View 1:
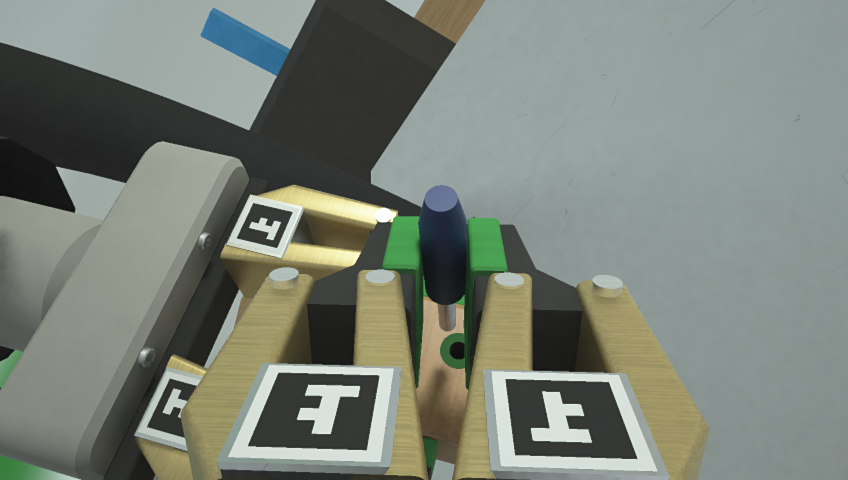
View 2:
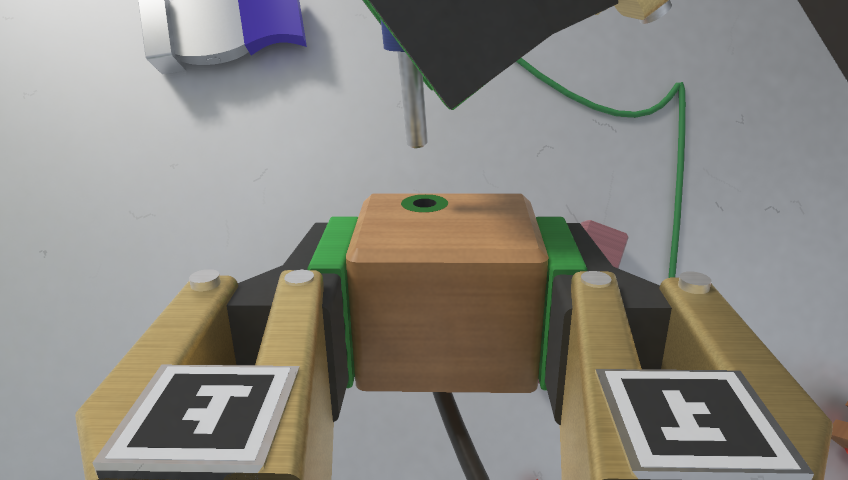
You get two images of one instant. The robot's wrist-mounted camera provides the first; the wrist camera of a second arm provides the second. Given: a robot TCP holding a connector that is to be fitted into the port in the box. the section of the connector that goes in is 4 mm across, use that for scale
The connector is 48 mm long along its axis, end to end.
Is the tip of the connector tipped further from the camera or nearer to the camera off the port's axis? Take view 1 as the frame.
nearer
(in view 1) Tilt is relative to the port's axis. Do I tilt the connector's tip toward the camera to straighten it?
No.
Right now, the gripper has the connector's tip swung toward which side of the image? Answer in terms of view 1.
Right
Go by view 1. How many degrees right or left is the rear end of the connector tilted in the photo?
2.4° left.
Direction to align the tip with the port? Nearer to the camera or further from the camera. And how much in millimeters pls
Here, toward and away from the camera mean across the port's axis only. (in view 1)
nearer, 1.6 mm
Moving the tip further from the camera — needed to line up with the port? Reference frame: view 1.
no
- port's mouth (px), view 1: [458, 350]
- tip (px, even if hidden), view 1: [447, 324]
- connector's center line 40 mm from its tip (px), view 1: [442, 226]
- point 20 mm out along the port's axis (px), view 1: [461, 320]
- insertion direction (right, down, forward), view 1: [0.02, 0.50, 0.87]
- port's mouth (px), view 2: [424, 203]
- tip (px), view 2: [417, 145]
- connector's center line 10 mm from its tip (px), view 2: [412, 92]
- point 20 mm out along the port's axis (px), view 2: [423, 102]
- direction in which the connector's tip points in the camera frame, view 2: [0.08, 0.88, 0.47]
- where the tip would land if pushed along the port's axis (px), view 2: [418, 209]
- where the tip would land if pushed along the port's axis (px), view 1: [446, 343]
